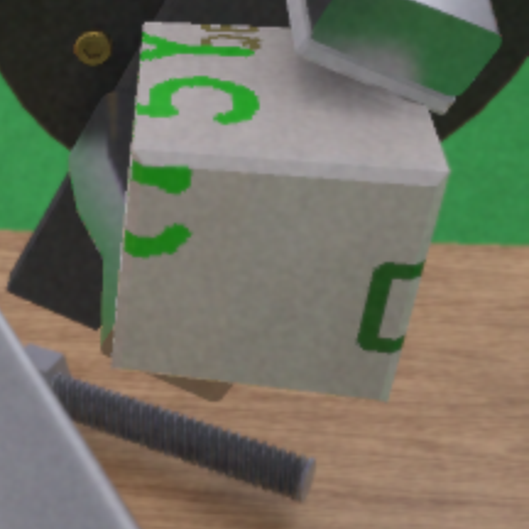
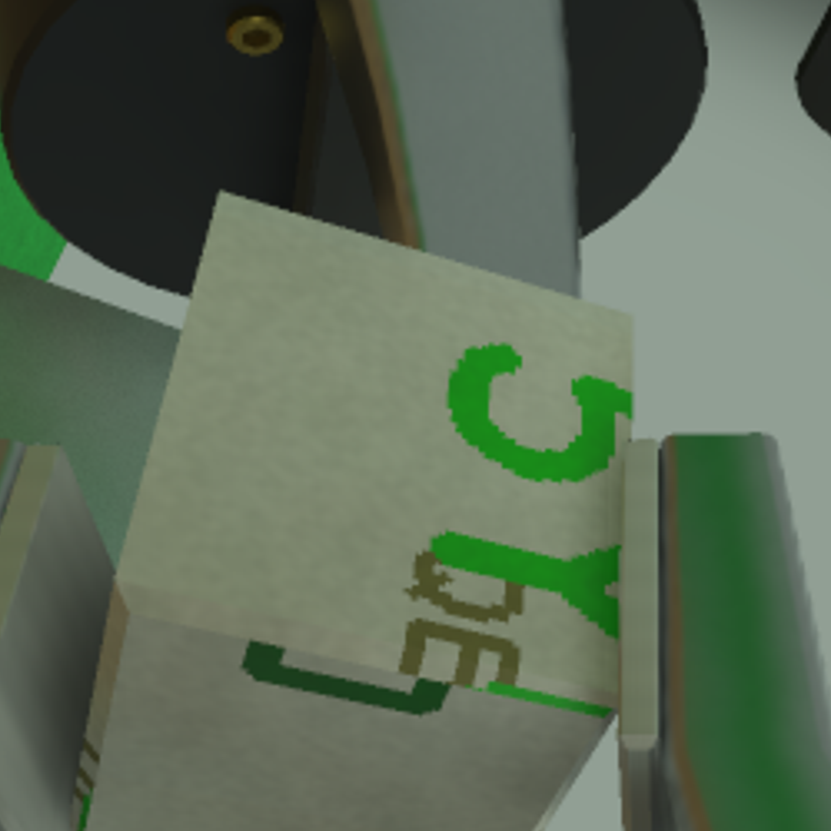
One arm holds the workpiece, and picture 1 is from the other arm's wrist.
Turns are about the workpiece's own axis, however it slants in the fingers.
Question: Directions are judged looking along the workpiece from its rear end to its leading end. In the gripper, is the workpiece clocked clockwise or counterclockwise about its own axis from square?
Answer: clockwise

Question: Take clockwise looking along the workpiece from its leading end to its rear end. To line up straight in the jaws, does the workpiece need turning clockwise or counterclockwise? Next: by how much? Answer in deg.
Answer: 22° clockwise

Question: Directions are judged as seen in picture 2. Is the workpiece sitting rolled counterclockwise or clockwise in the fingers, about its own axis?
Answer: clockwise

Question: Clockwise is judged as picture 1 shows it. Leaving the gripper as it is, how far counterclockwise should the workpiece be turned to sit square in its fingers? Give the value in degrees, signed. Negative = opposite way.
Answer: -22
